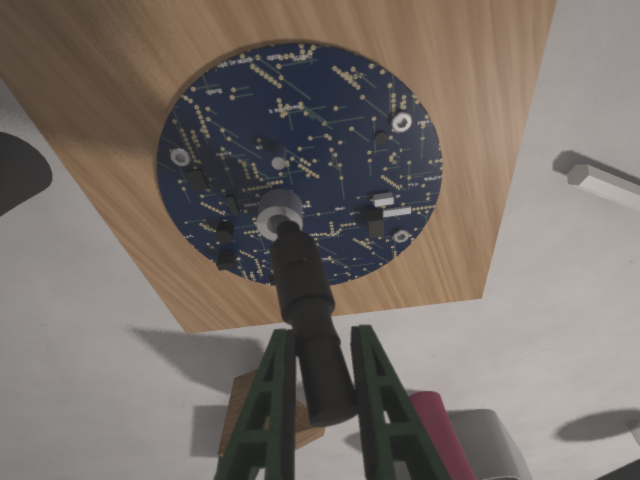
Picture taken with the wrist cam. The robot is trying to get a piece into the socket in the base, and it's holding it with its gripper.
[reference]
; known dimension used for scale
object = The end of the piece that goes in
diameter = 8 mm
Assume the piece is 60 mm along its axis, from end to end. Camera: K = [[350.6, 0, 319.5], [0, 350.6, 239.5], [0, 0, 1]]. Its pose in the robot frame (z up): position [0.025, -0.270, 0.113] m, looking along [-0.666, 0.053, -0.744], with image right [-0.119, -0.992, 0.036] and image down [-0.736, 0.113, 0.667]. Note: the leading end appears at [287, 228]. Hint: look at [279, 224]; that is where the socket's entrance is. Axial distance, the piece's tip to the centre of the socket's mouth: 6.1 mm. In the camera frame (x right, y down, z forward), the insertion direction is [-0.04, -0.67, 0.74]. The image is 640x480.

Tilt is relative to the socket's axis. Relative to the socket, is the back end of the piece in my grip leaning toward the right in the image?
Yes

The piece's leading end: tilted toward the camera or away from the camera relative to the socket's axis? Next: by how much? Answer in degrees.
2 degrees toward

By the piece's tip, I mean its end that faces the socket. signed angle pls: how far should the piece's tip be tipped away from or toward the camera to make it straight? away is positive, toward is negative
+2°

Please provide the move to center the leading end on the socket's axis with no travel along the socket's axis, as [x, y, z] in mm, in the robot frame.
[-2.7, 3.7, 0.0]

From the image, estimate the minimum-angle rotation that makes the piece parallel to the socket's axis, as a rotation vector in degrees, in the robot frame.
[-11, 5, 0]

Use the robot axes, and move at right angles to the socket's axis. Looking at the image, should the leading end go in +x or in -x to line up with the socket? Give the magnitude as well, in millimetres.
2.7 mm -x

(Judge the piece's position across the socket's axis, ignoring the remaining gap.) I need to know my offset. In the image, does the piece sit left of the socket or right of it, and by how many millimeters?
Right of it, 2.9 mm

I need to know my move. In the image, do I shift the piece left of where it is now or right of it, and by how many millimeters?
Left of it, 2.9 mm

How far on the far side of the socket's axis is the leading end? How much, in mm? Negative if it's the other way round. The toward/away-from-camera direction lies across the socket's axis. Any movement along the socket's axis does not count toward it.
-3.5

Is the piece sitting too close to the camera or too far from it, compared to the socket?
Too close

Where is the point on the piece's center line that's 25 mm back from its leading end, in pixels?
[303, 288]

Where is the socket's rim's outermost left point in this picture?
[266, 223]

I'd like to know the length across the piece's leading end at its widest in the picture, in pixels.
24

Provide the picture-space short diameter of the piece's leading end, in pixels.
17

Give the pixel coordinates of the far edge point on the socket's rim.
[279, 234]

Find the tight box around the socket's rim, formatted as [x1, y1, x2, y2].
[266, 214, 292, 234]

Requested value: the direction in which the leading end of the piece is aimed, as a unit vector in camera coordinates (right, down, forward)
[-0.23, -0.69, 0.68]

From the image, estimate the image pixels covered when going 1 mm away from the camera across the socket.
2.2

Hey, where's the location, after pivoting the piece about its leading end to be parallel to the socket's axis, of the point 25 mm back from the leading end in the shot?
[285, 286]

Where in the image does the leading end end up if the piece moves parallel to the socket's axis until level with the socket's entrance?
[288, 217]

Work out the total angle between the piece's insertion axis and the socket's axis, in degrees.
12
